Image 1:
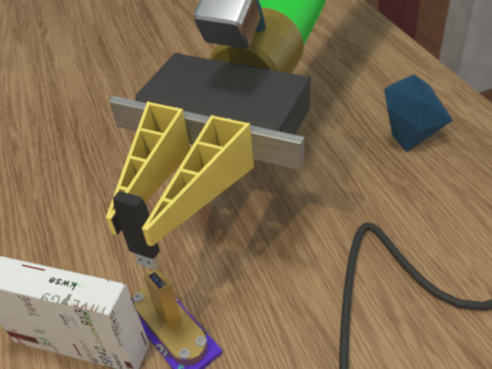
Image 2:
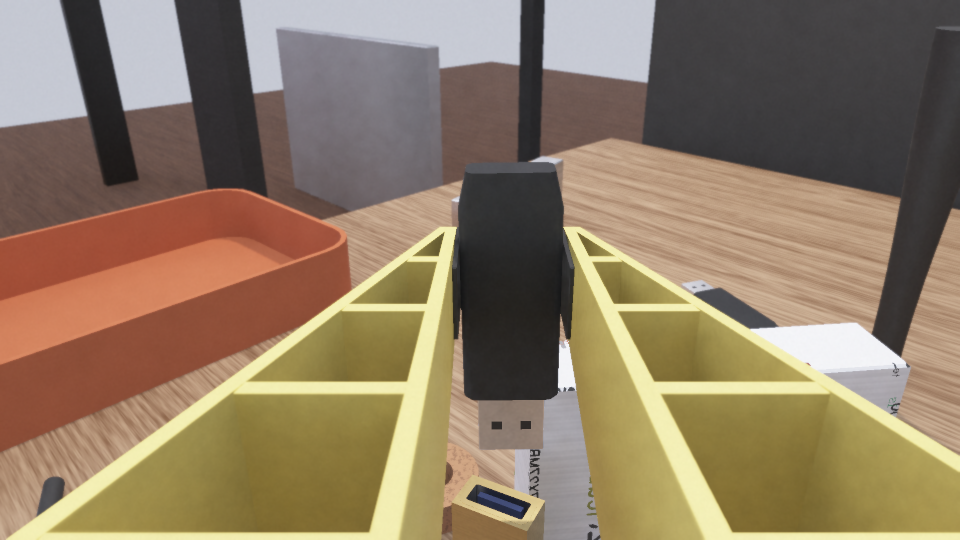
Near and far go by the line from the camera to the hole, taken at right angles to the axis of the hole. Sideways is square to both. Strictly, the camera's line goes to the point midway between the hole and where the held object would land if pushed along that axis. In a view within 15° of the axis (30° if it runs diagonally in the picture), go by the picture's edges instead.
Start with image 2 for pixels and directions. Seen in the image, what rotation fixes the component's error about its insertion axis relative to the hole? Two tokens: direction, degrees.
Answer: clockwise 27
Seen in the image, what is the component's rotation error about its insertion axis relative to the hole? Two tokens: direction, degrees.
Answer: anticlockwise 27
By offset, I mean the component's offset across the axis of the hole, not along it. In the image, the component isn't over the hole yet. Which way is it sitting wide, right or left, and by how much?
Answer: Right, 2.2 mm
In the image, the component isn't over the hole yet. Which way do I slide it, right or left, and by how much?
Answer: Left, 2.2 mm
